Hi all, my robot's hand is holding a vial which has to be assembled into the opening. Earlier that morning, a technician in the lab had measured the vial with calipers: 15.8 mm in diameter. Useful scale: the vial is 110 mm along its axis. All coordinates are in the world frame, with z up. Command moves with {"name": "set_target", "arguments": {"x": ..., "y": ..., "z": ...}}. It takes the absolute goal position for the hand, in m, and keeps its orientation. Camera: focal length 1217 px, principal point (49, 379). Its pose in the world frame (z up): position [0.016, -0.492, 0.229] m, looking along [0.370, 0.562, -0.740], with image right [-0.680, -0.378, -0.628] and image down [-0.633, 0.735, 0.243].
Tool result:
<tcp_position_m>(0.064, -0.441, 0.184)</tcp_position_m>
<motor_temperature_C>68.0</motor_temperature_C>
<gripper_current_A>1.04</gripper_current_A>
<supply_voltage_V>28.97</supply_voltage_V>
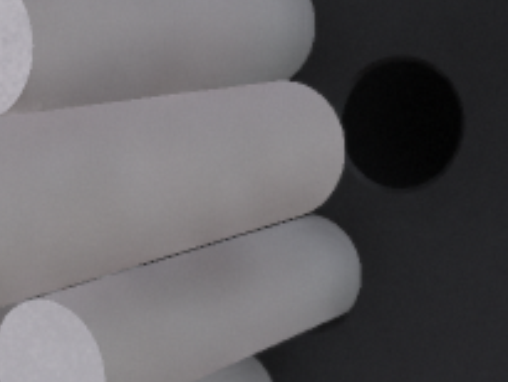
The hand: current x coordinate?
0.064 m
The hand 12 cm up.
{"name": "set_target", "arguments": {"x": 0.064, "y": -0.441, "z": 0.304}}
